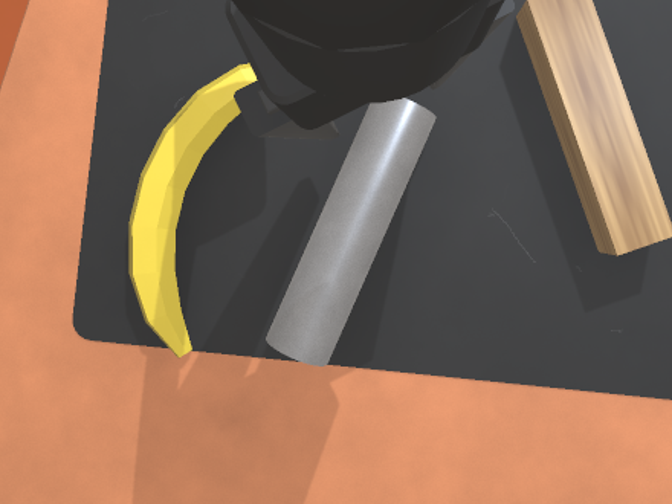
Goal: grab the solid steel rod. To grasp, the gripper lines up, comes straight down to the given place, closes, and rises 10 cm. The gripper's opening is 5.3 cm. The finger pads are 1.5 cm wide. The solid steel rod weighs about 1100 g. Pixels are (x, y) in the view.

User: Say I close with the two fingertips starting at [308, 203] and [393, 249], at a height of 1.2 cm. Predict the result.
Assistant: It's held firmly, and lifts cleanly.
